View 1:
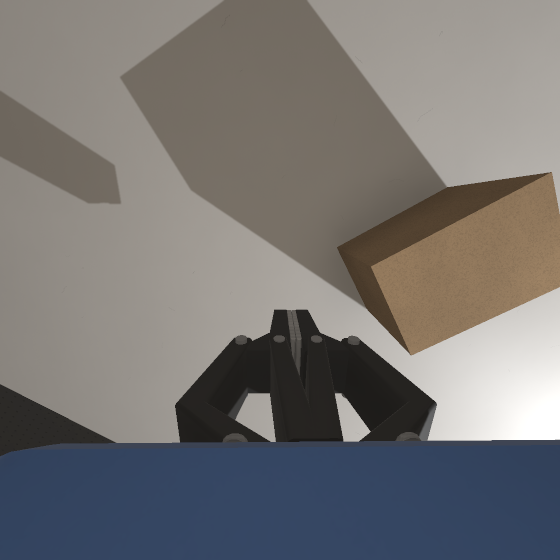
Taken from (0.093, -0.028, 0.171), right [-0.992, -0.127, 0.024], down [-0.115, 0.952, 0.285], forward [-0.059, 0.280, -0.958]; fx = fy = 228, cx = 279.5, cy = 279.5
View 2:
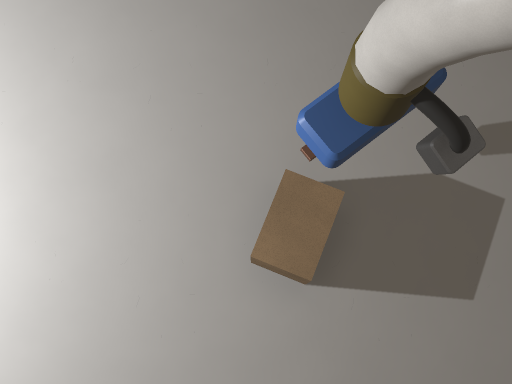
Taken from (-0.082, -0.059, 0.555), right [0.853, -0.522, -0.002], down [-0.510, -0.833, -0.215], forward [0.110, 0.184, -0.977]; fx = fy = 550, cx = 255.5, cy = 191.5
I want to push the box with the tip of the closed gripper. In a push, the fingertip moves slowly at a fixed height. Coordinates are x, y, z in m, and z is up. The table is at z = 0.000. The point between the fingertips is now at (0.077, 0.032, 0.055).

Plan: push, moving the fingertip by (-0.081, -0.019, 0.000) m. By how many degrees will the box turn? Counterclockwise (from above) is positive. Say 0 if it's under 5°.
20

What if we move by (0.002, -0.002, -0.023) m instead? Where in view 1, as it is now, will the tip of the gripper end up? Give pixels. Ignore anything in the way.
(285, 306)

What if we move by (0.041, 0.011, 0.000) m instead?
(216, 335)
